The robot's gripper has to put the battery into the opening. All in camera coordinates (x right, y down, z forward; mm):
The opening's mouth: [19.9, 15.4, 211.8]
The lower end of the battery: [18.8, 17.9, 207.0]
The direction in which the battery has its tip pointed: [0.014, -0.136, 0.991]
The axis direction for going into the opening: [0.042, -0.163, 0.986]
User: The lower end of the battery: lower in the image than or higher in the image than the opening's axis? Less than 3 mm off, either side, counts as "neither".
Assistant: neither
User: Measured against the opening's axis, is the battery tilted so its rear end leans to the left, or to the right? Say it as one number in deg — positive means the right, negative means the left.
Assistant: 1.6
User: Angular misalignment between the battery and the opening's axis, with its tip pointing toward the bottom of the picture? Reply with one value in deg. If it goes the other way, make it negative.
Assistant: 1.5
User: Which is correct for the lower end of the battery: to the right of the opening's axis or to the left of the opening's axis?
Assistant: left
